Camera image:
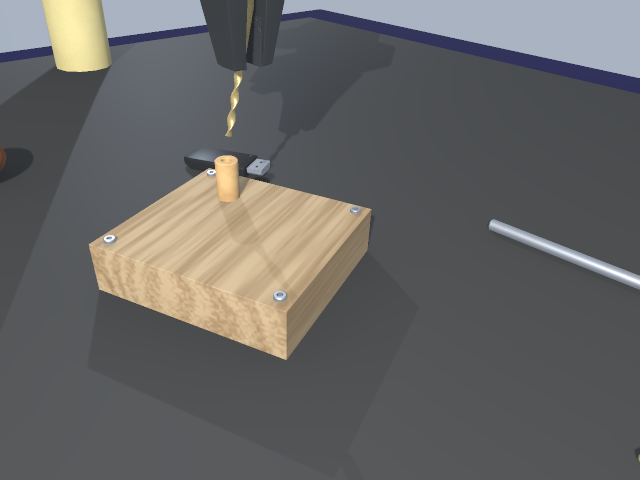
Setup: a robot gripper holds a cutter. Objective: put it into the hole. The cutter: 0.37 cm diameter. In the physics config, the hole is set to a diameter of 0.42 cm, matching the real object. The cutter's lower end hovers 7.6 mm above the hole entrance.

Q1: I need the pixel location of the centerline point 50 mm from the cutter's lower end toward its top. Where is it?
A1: [247, 15]
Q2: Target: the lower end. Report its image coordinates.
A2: [228, 135]
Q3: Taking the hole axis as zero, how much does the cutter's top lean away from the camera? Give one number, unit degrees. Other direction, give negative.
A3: +9
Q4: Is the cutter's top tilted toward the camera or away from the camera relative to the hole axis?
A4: away
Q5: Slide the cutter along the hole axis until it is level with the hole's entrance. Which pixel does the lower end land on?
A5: [229, 152]
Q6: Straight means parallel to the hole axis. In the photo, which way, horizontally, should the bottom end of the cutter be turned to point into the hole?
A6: Right
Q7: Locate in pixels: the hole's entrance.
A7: [226, 159]
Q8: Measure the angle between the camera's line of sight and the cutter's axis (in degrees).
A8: 77 degrees
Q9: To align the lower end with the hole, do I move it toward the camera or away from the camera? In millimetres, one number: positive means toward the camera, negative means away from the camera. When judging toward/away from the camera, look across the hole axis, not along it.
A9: +8.0
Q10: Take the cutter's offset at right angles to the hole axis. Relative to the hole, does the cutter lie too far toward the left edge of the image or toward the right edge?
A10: It lies too far toward the right edge.
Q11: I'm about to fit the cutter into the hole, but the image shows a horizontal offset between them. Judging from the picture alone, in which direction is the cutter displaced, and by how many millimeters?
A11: Right, 1.7 mm.
